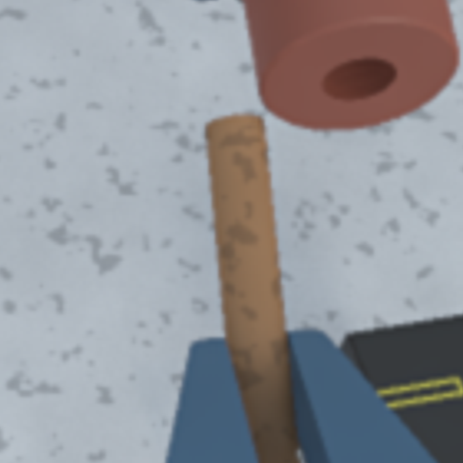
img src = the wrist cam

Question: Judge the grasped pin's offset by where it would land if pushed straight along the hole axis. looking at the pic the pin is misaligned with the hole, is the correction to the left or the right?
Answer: to the right
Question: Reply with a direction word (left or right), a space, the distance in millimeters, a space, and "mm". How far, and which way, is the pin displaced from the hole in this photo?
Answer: left 11.4 mm
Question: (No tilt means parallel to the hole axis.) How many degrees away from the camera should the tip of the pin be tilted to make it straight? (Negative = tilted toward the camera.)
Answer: 13°
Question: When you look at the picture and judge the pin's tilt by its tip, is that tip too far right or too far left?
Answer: The tip is too far right.
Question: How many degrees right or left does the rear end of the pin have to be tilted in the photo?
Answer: 4° right.
